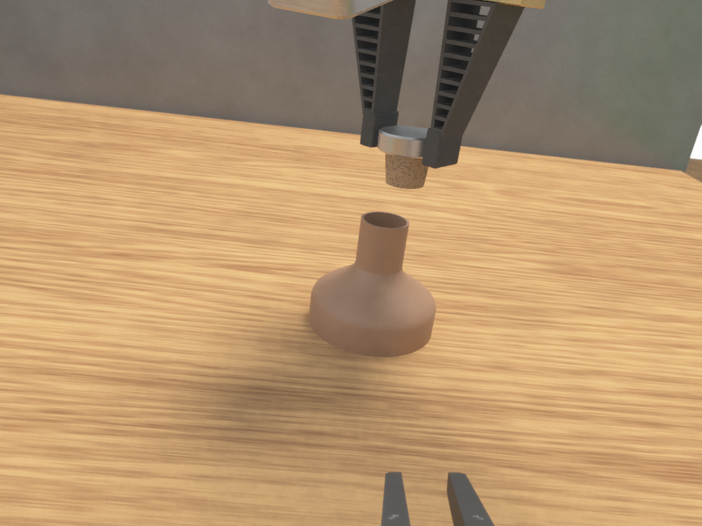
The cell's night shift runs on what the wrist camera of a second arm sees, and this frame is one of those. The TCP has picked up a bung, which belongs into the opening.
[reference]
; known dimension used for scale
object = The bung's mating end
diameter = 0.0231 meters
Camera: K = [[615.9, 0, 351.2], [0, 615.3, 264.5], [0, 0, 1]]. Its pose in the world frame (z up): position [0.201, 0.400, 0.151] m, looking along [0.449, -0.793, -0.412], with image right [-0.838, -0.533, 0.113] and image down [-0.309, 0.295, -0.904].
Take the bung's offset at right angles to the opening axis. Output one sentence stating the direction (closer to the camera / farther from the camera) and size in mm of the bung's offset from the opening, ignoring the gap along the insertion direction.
The bung is 6.7 mm closer to the camera.
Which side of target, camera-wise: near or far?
Near.
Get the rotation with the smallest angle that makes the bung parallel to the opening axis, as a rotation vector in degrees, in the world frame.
[0, -3, 0]
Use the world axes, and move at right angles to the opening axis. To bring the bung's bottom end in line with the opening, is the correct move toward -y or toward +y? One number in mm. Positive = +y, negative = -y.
-2.7
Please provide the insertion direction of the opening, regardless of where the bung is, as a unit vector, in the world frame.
[0.00, 0.00, -1.00]
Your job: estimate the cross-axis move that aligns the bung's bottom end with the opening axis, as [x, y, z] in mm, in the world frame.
[9.6, -2.7, 0.0]
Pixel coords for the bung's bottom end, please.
[404, 183]
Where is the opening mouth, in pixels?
[385, 219]
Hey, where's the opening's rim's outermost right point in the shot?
[406, 222]
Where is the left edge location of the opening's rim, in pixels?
[363, 216]
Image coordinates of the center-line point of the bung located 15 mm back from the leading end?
[408, 155]
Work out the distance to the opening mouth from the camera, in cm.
34.0 cm
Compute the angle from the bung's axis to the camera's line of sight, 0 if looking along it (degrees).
75
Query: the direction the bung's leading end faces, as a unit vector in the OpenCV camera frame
[-0.08, 0.92, 0.39]
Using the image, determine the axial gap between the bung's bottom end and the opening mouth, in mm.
23.9
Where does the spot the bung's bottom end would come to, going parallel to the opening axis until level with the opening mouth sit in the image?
[398, 225]
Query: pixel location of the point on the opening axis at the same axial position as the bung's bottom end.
[391, 178]
